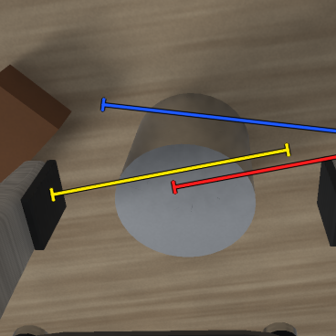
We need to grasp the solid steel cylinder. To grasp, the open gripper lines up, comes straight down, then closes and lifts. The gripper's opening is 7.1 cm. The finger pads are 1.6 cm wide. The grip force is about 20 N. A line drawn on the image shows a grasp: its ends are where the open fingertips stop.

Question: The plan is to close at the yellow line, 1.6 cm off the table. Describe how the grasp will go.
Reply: It's held firmly, and lifts cleanly.
